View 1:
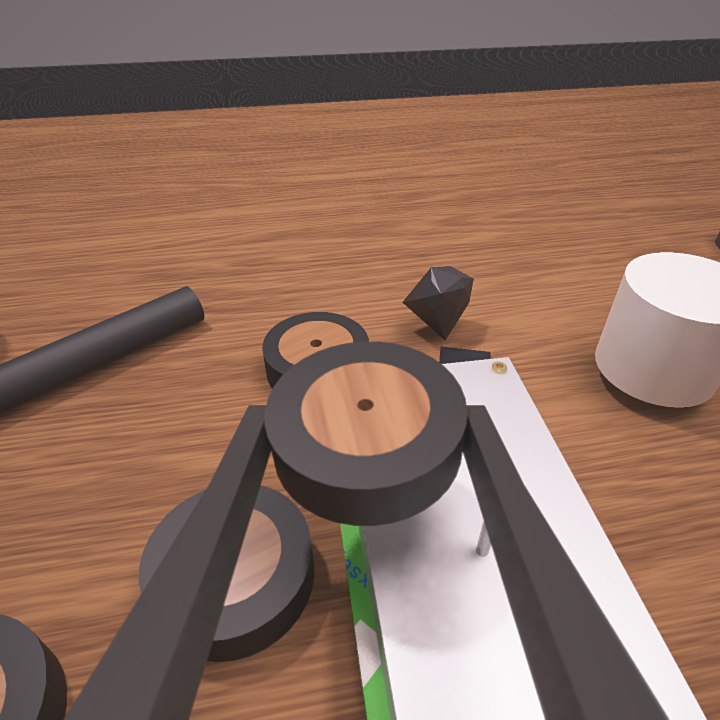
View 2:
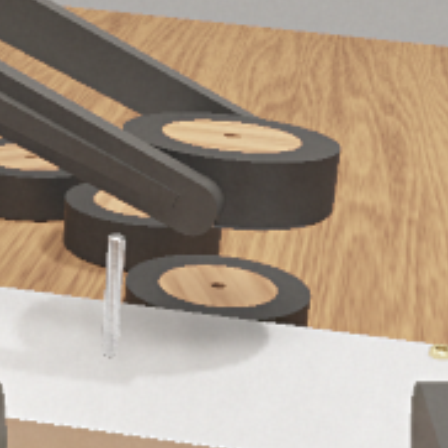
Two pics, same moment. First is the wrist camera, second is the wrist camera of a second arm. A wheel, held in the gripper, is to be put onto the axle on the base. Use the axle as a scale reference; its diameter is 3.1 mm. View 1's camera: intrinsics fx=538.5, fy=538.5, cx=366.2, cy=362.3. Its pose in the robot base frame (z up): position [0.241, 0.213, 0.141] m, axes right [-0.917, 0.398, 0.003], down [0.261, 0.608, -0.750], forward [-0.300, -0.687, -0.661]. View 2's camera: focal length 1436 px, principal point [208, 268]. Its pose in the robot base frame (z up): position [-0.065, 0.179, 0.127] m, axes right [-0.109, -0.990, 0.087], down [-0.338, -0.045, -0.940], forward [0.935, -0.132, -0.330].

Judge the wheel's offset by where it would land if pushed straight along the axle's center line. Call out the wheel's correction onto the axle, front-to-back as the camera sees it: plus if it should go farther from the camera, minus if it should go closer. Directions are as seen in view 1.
-6.8 mm

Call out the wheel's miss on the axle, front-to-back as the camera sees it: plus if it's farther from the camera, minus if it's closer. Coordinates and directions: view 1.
+6.8 mm

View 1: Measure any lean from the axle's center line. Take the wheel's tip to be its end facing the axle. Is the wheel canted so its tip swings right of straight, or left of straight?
Right

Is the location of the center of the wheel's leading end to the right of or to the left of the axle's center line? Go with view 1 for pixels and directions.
Left

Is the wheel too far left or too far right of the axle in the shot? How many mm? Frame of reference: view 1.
Left, 30.0 mm
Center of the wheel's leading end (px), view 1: [367, 445]
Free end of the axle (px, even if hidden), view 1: [497, 494]
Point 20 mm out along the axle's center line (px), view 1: [515, 433]
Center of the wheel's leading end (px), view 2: [225, 201]
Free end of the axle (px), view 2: [117, 236]
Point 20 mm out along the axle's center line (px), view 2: [124, 130]
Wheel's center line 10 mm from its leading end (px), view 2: [230, 152]
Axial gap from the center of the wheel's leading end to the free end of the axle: 1.5 mm
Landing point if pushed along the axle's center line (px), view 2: [224, 208]
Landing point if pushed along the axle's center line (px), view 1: [367, 449]

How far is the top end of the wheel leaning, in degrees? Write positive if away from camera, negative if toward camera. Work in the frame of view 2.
+2.2°

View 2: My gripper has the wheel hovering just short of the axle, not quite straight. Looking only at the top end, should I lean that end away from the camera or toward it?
Toward the camera.
